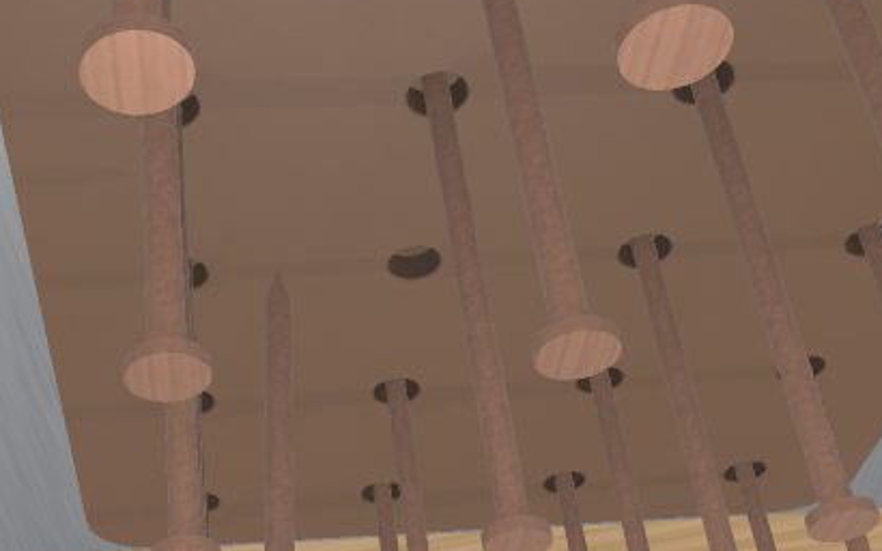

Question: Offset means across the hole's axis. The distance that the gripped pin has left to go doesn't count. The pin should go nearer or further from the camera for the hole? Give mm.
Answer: Further, 16.1 mm.

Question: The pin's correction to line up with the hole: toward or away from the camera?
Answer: Away

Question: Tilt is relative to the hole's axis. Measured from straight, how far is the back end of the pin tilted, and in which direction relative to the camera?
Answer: 2°, toward the camera

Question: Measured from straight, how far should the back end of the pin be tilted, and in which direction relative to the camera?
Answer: 2°, away from the camera

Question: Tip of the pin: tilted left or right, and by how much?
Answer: Right by 4°

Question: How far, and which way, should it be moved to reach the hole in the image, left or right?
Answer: 12.3 mm right

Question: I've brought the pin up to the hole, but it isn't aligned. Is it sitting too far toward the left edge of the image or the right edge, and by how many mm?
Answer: The left edge, 12.3 mm
